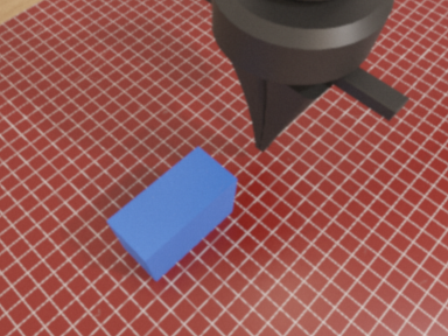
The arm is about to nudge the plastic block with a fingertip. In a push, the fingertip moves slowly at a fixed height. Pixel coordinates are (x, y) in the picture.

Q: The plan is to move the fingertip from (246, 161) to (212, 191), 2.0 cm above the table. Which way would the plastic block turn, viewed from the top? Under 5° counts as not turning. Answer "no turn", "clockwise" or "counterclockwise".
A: no turn
